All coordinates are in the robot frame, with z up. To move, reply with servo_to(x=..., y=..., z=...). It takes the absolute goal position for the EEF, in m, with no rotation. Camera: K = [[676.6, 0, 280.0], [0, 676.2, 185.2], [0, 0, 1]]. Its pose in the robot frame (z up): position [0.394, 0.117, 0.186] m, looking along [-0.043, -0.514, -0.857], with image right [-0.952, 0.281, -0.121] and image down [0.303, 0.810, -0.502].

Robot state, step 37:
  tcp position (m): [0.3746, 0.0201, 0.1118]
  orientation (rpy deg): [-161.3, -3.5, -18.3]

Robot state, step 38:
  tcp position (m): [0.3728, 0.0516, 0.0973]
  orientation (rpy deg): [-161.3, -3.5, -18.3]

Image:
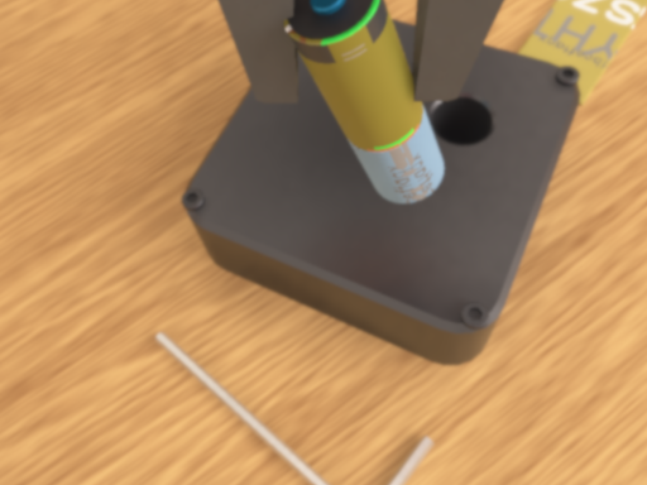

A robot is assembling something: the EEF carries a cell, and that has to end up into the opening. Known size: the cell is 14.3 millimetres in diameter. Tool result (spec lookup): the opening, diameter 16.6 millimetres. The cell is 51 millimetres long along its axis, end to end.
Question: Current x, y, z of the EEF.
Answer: [0.3728, 0.0516, 0.0973]

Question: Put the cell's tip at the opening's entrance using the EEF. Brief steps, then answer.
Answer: Now at [0.3728, 0.0516, 0.0973]
Move by [-0.0306, -0.0325, -0.0395]
x: 0.3728 - 0.0306 = 0.3422
y: 0.0516 - 0.0325 = 0.0191
z: 0.0973 - 0.0395 = 0.0578
=> servo_to(x=0.3422, y=0.0191, z=0.0578)
